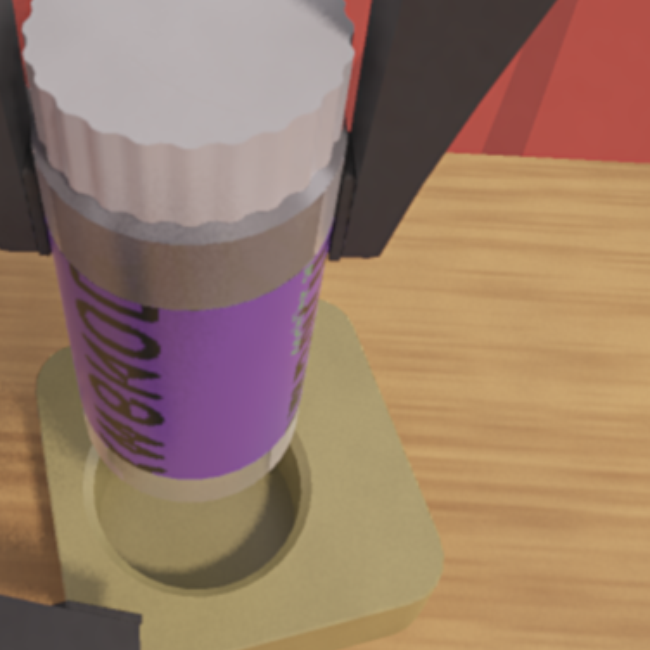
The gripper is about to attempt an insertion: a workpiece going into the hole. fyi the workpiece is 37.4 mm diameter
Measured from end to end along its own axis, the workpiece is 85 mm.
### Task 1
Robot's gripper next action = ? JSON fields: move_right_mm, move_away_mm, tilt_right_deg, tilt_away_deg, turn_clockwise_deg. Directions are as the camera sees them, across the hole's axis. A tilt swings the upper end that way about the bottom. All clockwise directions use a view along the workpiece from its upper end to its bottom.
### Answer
{"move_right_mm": 1.3, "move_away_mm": 1.8, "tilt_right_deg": 0, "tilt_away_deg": 0, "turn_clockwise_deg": 0}
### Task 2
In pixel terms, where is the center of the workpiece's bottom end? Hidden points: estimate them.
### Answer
x=191, y=404
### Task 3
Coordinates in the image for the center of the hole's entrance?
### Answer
x=197, y=478
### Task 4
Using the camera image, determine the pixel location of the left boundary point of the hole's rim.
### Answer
x=93, y=478
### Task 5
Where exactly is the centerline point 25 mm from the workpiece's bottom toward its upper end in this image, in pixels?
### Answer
x=190, y=328
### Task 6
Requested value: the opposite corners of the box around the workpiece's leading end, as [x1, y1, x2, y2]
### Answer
[97, 324, 285, 494]
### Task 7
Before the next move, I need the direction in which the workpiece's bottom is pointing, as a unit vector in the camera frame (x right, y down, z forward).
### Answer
[-0.01, 0.64, 0.77]
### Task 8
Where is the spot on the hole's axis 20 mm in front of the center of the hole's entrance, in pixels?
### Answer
x=198, y=435
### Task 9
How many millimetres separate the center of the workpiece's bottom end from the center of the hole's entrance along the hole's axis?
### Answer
35.9 mm
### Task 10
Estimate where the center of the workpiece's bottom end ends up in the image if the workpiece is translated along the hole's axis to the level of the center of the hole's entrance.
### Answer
x=191, y=487
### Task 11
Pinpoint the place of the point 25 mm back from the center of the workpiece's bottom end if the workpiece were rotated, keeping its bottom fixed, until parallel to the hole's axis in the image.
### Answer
x=191, y=328
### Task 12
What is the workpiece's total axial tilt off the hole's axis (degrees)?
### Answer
0
